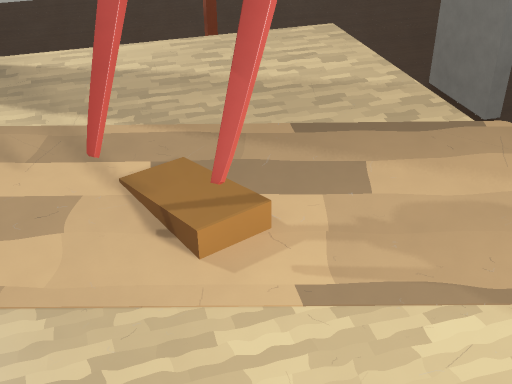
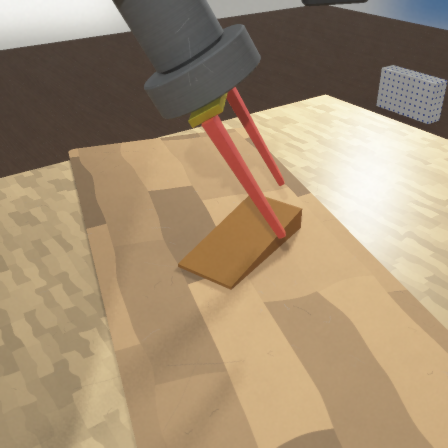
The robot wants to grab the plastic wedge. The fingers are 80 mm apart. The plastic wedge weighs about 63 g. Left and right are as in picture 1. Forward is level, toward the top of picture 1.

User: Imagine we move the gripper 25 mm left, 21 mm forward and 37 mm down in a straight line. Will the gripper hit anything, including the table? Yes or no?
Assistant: Yes
